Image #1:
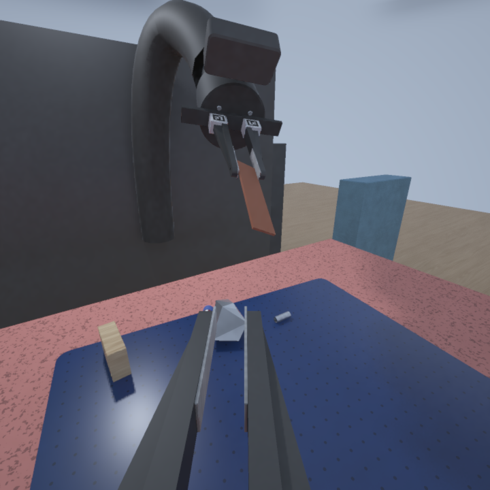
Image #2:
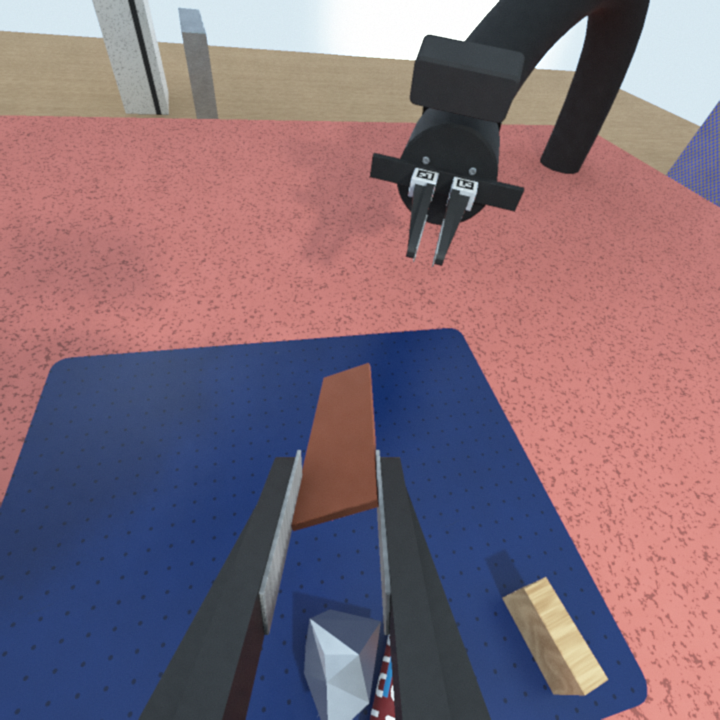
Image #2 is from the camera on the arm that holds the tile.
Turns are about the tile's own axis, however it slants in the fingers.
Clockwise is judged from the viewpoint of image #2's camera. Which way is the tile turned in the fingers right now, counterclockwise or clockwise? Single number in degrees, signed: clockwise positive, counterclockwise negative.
-20
